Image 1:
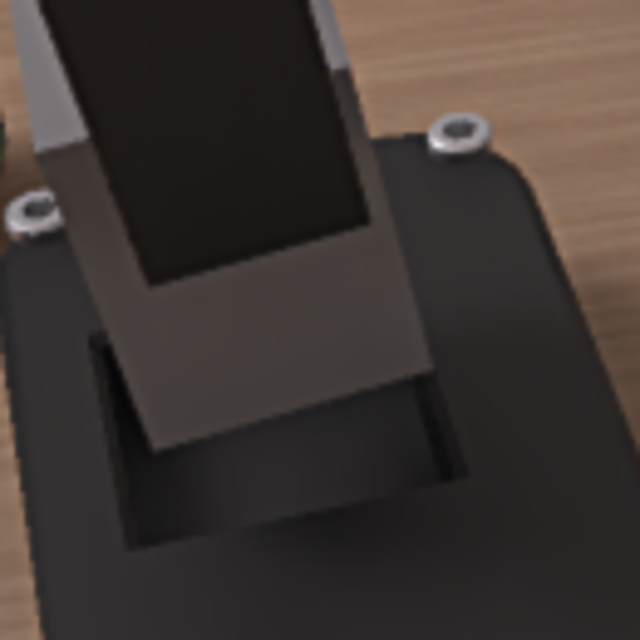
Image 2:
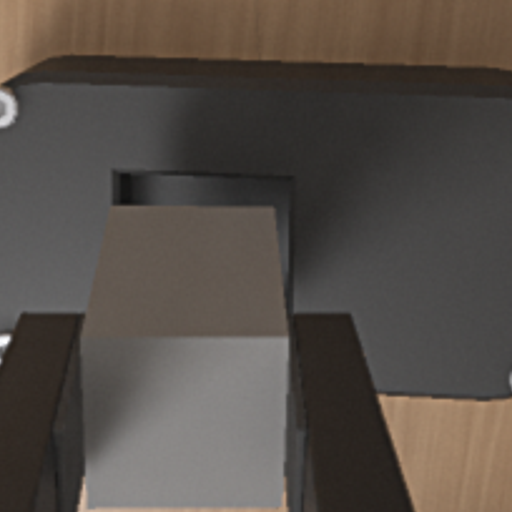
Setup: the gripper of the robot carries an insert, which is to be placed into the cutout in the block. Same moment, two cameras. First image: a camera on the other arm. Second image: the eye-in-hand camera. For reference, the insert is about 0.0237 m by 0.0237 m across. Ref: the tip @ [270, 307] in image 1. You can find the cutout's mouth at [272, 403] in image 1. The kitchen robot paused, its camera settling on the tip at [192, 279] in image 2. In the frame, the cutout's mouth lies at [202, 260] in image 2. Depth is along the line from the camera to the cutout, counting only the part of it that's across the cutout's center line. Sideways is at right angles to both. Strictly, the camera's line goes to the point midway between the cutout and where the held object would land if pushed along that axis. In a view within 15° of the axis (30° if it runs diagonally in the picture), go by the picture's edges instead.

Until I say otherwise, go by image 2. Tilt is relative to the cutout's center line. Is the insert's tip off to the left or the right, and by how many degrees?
The left, 9.9°

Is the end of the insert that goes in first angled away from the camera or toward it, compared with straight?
toward

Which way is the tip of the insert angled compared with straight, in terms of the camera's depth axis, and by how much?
Toward the camera, 4.0°
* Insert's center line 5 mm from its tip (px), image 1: [257, 269]
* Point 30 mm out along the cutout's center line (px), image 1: [231, 127]
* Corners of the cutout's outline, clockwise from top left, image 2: [117, 175], [289, 181], [286, 344], [120, 335]
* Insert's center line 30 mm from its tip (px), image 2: [186, 397]
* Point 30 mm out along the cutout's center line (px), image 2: [168, 339]
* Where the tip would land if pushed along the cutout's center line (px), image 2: [202, 254]
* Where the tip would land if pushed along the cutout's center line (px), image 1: [283, 401]

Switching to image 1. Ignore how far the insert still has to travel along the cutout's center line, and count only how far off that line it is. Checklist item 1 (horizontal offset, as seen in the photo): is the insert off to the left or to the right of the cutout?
Right

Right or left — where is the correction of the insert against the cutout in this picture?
Left
